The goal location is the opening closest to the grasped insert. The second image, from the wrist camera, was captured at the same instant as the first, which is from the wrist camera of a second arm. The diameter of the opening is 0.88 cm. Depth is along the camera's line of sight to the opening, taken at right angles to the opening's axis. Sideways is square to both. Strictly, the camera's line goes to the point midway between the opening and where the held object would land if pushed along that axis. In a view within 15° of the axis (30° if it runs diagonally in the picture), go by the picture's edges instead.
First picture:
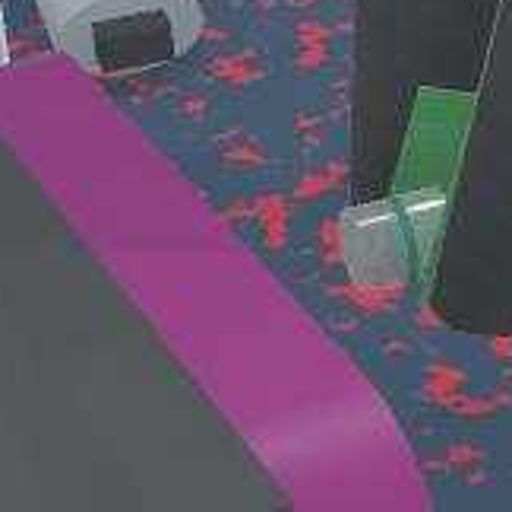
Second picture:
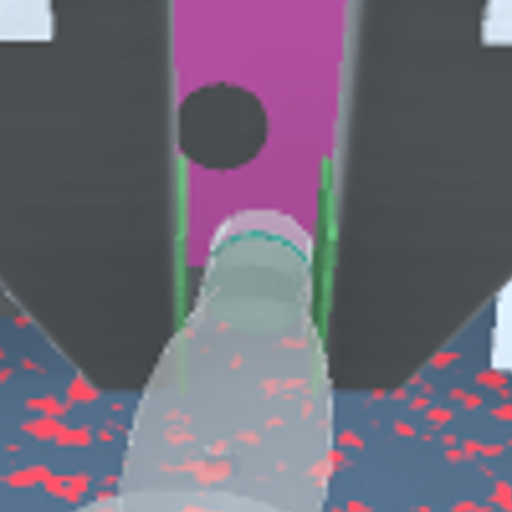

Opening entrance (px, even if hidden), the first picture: (118, 342)
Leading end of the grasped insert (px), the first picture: (351, 252)
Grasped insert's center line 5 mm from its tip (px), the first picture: (399, 240)
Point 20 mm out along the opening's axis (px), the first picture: (311, 281)
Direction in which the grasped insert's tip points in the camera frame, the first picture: [-0.96, 0.18, -0.22]
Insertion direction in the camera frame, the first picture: [-0.92, 0.20, -0.33]
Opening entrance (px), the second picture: (221, 127)
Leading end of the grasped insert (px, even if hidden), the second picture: (263, 254)
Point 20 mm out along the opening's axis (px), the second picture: (225, 221)
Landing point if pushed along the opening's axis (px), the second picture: (252, 128)
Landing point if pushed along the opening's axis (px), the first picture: (107, 329)
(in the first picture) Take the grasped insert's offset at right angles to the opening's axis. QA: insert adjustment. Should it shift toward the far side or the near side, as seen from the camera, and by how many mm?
Near side, 2 mm
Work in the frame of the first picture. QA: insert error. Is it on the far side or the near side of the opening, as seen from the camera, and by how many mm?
Far side, 2 mm
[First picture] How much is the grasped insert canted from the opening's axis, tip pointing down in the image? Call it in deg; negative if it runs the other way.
-3
